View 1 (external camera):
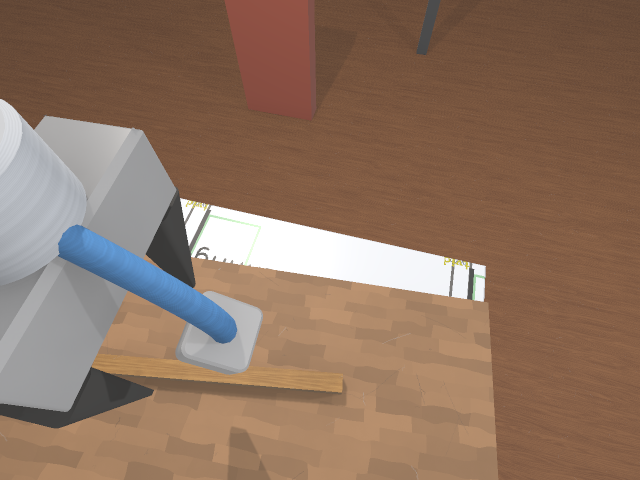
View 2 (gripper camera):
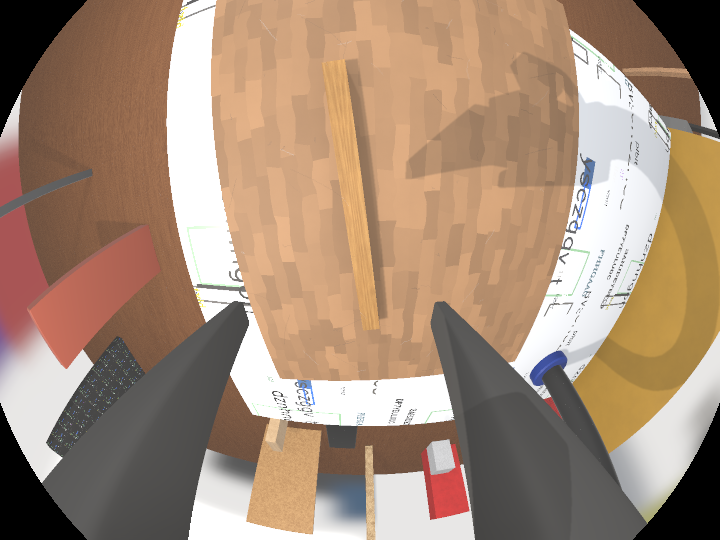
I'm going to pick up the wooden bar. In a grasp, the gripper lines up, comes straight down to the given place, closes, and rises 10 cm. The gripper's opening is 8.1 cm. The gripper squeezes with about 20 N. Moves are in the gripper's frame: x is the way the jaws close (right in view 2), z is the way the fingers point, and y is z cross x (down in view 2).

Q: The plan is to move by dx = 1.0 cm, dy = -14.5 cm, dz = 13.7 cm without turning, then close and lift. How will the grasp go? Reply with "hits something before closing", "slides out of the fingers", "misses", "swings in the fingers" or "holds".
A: holds

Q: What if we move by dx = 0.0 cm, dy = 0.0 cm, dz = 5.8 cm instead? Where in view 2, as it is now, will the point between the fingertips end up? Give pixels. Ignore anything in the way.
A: (343, 255)

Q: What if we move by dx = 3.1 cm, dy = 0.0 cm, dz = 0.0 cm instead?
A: (409, 313)
